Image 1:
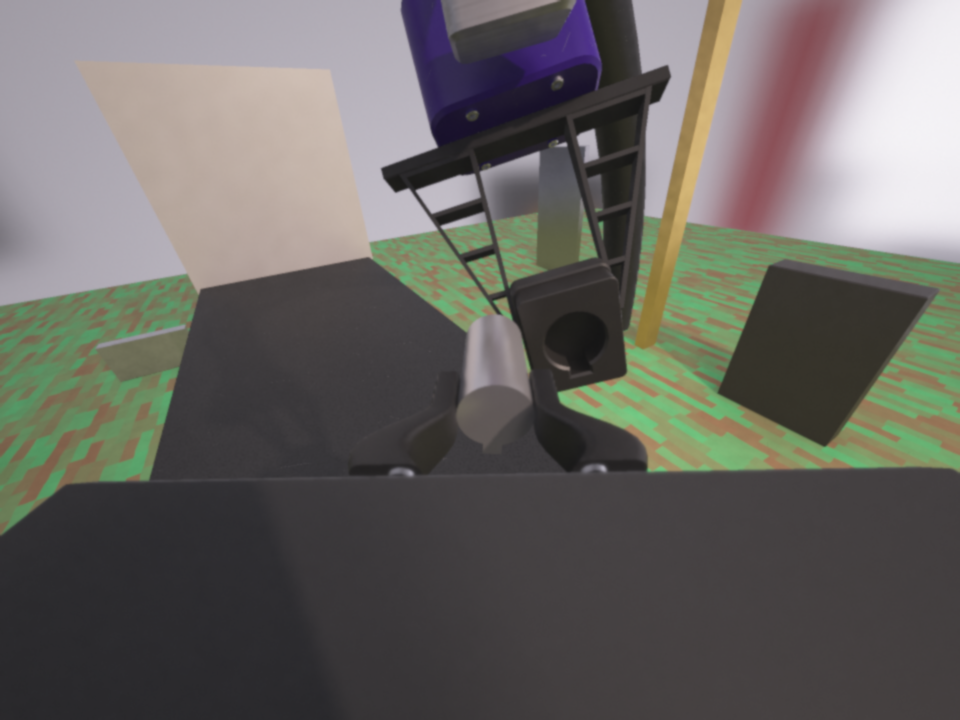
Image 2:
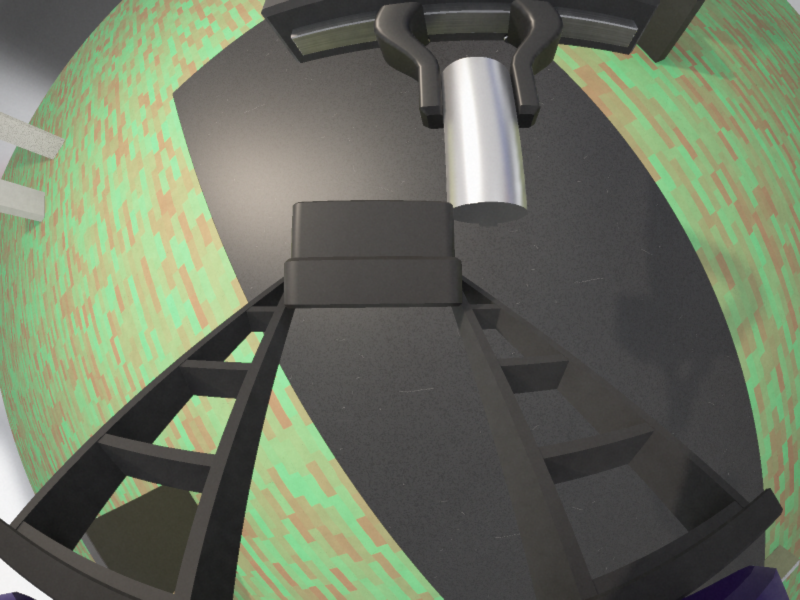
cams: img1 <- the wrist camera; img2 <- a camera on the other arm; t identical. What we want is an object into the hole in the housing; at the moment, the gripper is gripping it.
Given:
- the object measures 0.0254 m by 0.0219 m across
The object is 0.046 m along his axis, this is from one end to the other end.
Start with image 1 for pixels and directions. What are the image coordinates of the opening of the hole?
[575, 342]

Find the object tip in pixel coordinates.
[493, 340]

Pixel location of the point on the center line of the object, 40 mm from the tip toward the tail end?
[495, 403]

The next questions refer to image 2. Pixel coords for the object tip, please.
[487, 213]

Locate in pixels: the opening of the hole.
[372, 222]

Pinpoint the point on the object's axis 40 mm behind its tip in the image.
[477, 93]

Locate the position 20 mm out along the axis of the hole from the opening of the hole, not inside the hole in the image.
[373, 159]

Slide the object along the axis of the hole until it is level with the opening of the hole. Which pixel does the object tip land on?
[487, 216]

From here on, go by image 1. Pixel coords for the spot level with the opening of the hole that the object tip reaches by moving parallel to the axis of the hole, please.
[493, 339]

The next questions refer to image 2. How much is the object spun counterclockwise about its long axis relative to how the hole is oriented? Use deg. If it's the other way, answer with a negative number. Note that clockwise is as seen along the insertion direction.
-20

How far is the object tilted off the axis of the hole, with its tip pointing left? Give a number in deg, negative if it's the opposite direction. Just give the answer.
1

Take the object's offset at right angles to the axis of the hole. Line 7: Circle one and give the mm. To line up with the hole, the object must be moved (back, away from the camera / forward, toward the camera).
Back, away from the camera, 5.1 mm

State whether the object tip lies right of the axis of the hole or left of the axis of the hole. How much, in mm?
Right, 32.0 mm
